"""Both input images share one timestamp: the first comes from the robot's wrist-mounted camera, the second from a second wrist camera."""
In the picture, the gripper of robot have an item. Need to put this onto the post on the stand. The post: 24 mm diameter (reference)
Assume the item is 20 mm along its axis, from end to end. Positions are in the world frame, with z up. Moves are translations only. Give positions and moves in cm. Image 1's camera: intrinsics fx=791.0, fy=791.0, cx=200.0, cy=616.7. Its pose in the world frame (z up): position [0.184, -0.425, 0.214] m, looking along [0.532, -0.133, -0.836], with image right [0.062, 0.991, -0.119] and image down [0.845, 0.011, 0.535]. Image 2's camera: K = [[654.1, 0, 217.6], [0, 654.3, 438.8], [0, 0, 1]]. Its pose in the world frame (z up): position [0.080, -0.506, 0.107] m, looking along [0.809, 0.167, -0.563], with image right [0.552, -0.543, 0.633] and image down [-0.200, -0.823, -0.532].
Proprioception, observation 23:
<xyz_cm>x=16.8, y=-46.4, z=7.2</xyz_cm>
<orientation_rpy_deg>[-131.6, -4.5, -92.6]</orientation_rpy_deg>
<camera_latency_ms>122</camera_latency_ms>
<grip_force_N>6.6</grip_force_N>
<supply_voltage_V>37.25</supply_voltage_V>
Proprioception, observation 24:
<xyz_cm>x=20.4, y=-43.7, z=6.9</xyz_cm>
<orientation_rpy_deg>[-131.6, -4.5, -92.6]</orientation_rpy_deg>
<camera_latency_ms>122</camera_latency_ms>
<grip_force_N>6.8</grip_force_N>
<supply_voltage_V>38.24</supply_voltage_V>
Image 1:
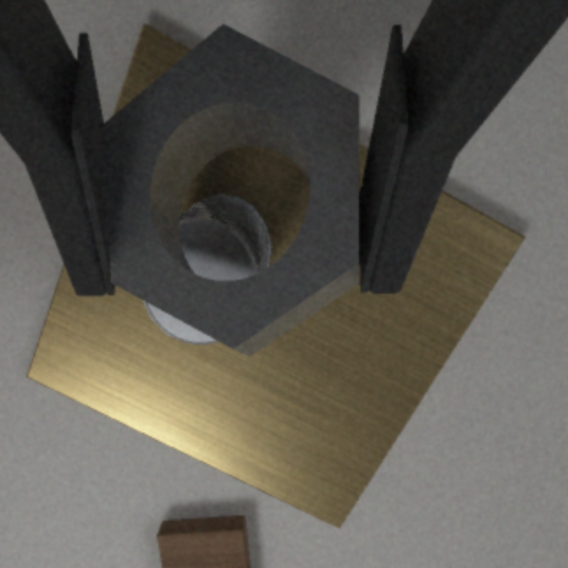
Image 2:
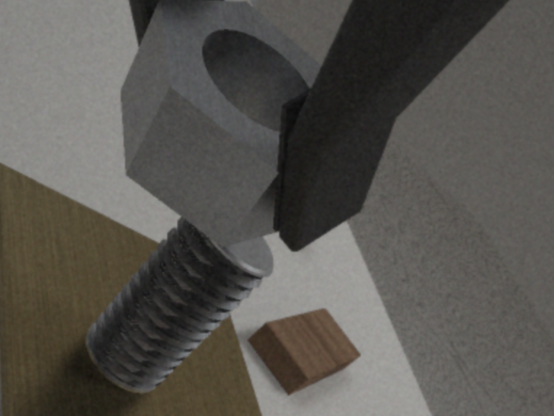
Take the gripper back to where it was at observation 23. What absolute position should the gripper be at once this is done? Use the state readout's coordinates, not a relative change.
x=16.8, y=-46.4, z=7.2
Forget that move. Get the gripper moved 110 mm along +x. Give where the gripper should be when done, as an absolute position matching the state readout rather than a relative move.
x=31.4, y=-43.7, z=6.9
